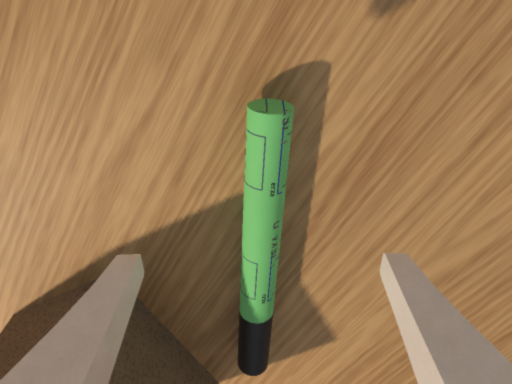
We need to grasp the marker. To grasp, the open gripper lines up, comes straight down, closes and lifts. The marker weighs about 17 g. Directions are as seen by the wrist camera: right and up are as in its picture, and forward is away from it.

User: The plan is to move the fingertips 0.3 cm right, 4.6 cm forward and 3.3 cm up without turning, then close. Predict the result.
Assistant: It's held firmly, and lifts cleanly.
